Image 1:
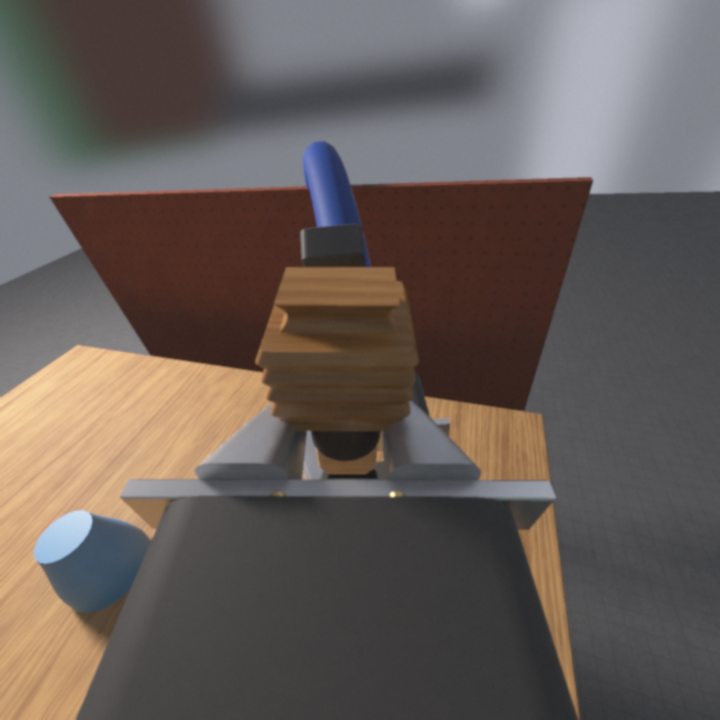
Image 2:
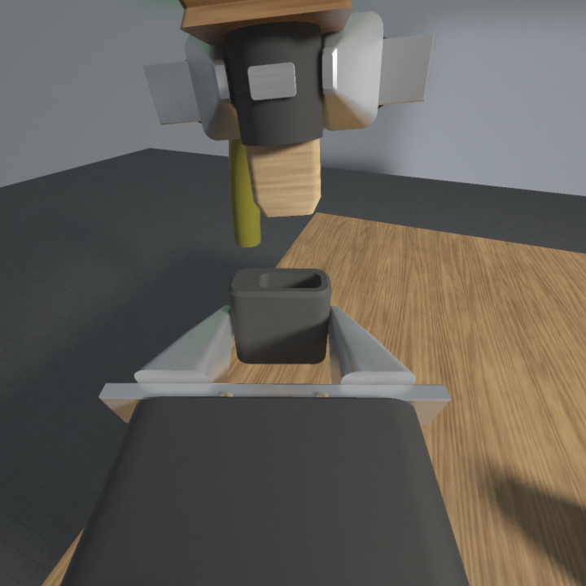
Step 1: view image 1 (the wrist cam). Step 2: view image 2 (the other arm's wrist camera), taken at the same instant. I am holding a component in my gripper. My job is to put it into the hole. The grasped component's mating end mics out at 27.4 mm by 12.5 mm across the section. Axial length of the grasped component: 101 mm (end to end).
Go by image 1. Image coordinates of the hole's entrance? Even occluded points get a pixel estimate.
[352, 481]
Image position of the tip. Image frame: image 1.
[347, 464]
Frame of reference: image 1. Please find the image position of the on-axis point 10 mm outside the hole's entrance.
[350, 473]
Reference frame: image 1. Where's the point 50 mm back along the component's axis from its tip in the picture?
[344, 398]
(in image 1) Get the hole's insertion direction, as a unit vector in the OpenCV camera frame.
[0.08, 0.71, 0.70]
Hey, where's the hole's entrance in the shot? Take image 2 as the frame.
[290, 280]
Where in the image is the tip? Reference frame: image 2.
[288, 212]
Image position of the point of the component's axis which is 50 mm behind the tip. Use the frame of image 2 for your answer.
[275, 62]
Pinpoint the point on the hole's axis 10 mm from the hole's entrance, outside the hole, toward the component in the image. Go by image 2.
[290, 260]
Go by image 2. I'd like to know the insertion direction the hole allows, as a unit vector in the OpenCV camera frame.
[0.00, 0.85, 0.52]
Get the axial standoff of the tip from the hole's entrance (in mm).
30.5 mm
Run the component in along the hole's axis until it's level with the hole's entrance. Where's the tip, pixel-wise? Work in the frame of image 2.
[289, 274]
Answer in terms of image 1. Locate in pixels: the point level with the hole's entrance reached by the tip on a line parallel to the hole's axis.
[353, 490]
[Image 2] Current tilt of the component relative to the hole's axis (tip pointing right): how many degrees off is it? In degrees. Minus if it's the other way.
5
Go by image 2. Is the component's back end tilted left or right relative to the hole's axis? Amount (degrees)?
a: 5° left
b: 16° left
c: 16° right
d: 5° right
a
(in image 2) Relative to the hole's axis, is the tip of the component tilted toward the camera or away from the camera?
Away
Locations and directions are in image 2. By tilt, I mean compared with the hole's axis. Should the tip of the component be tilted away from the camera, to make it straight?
No
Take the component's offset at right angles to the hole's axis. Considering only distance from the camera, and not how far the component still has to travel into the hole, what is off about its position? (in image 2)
It is too far from the camera
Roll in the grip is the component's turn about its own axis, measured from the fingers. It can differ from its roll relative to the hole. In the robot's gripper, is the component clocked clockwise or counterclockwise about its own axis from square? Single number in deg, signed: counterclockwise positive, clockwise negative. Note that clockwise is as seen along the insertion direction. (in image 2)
0
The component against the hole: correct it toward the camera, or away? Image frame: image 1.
away
